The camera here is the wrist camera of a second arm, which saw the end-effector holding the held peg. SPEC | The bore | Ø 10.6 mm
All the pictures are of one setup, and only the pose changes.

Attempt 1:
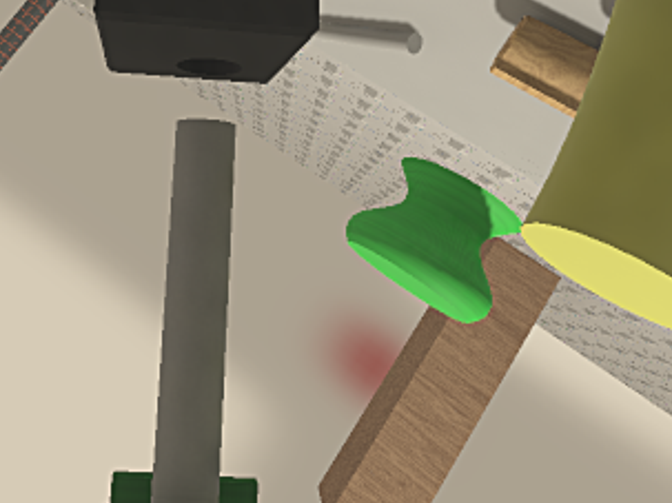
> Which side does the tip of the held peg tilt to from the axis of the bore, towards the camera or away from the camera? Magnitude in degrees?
0°
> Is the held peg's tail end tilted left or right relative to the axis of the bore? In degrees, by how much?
0°

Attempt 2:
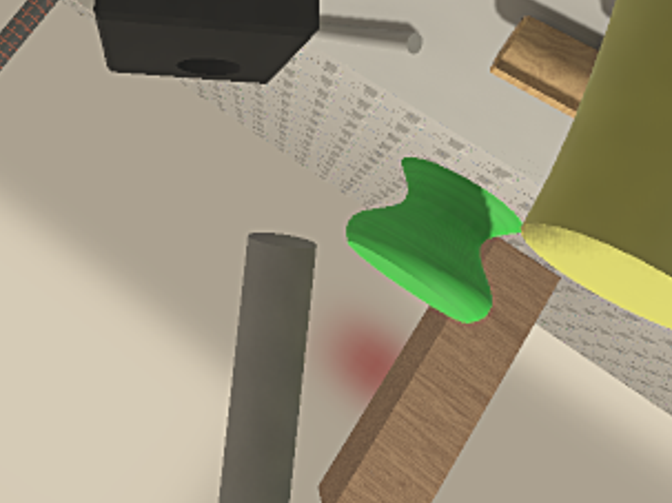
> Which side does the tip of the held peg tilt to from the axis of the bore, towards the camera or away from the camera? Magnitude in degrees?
9° towards
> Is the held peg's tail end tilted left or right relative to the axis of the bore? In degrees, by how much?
4° left

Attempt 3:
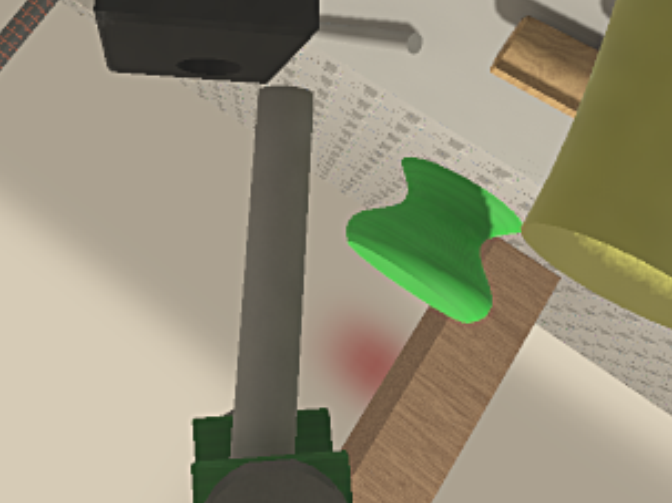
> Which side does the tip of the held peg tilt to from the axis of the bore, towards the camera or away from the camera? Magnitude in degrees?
2° away
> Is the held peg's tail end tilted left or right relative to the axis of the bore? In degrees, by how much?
2° left

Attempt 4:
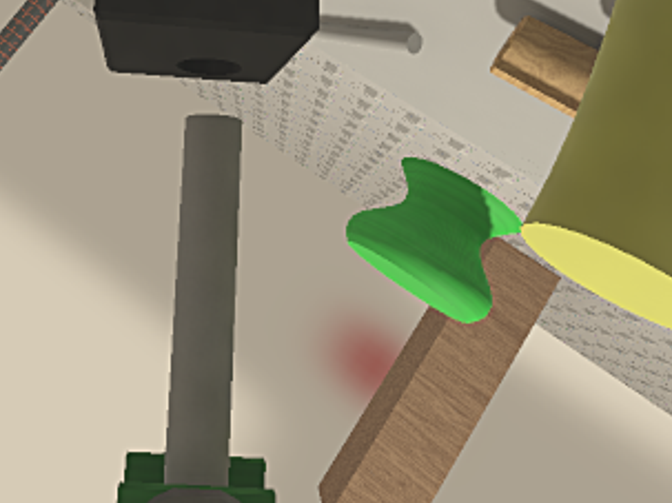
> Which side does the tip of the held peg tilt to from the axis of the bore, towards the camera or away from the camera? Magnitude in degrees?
1° away
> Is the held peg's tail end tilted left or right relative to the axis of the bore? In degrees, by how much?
0°

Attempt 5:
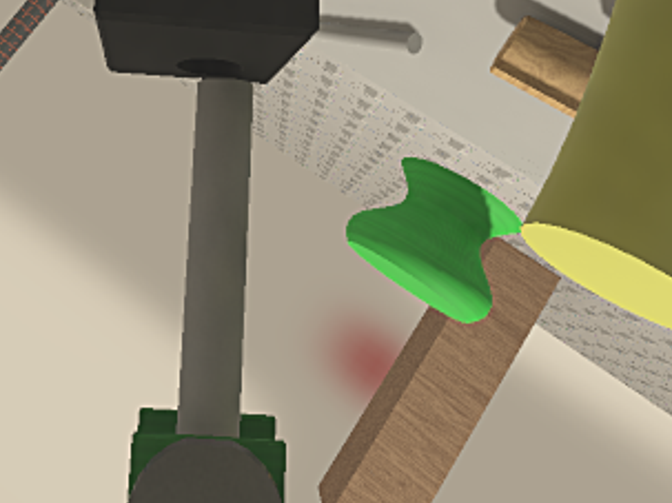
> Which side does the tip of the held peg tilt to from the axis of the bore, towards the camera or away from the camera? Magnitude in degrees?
0°
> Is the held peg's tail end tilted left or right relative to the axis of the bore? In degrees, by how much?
0°

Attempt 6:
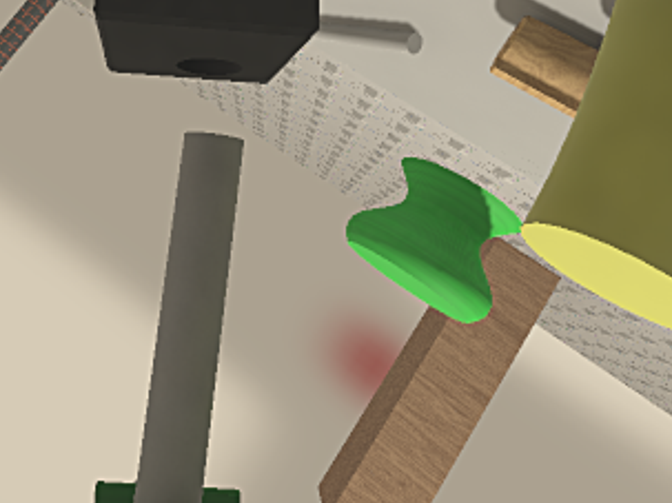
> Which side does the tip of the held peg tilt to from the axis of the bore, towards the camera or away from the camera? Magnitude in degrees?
1° towards
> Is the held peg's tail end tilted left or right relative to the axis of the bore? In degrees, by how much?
4° left

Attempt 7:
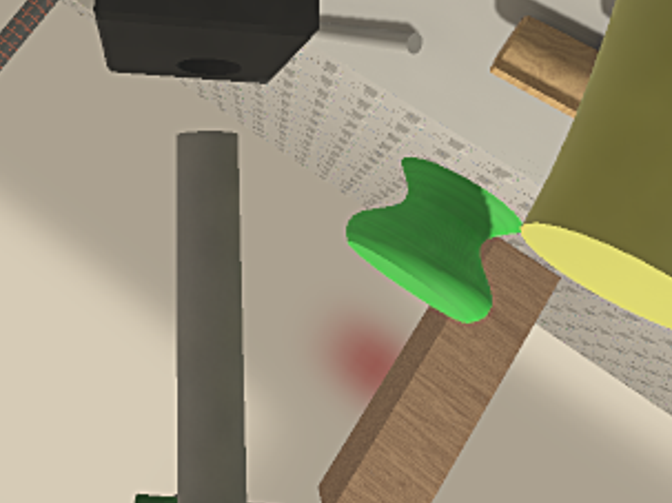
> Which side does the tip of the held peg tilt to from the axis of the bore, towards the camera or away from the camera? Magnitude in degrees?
0°
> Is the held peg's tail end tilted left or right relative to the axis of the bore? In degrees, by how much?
4° right

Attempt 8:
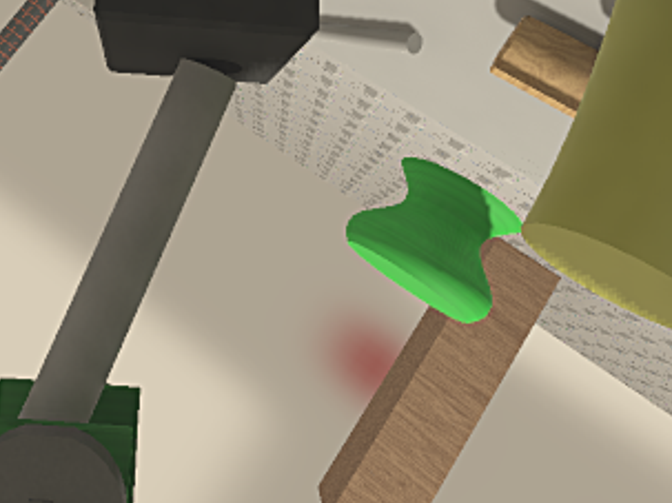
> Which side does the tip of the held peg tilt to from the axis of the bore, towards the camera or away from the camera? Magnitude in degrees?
5° towards
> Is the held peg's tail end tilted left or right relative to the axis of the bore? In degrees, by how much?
21° left
